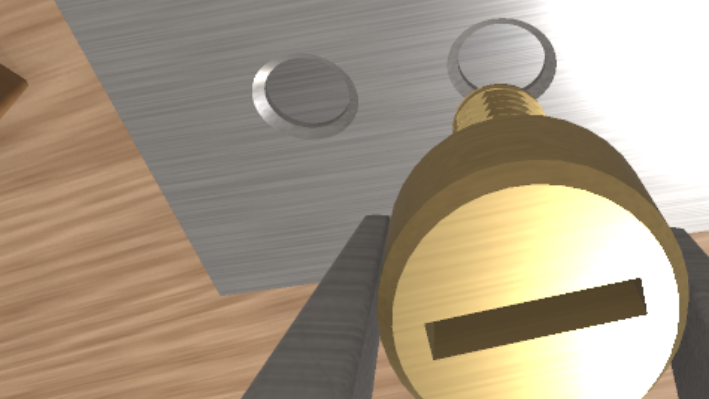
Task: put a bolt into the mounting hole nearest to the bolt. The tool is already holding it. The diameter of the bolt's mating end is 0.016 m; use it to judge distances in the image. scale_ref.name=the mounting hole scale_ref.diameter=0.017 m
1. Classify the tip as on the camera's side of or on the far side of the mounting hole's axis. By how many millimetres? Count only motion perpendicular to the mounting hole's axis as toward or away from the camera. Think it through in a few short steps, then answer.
Tip at [499, 127], mounting hole at [501, 65]
Gap along the axis ≈ 17.3 mm
Pushed straight in, it lands at [496, 67]
Its miss has a component of 1.3 px away from the camera
Scale that way ≈ 4.38 px/mm
Offset = 1.3 / 4.38 = 0.3 mm
Answer: 0.3 mm to the far side
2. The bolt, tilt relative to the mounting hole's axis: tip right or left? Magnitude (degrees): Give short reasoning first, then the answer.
Tip at [499, 127]
30 mm back along its center line: [519, 232]
If it were straight, that would be at [506, 291]
The difference has a component of 16.0 px right
At about 8.42 px/mm, that's 16.0 / 8.42 = 1.9 mm
Its rear end leans asin(1.9 / 30) = 4° that way, so its tip points left
Answer: 4° left
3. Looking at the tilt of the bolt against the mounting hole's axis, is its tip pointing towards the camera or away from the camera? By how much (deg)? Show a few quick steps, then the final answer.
Tip at [499, 127]
30 mm back along its center line: [519, 232]
If it were straight, that would be at [506, 291]
The difference has a component of 48.9 px towards the camera
At about 5.89 px/mm, that's 48.9 / 5.89 = 8.3 mm
Its rear end leans asin(8.3 / 30) = 16° that way, so its tip points away from the camera
Answer: 16° away
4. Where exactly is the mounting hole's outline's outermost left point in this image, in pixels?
[457, 67]
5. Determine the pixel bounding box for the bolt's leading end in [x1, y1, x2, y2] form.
[455, 85, 542, 167]
